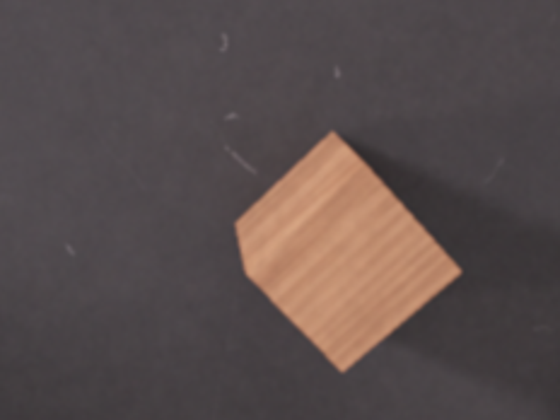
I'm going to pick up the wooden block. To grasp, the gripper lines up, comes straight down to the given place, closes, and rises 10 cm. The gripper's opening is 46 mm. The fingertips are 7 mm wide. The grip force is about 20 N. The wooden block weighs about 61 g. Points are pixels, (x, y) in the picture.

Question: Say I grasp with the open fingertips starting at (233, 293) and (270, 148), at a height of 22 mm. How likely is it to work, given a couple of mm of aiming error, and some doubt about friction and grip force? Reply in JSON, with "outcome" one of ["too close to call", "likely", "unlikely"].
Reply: {"outcome": "unlikely"}
